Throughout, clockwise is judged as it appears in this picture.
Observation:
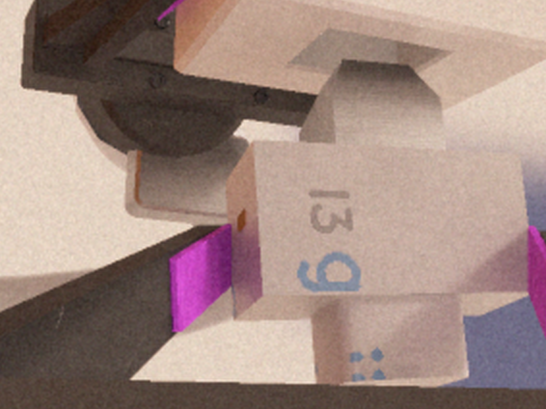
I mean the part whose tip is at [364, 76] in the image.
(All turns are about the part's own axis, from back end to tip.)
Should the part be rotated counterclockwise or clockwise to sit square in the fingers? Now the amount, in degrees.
counterclockwise, 24 degrees
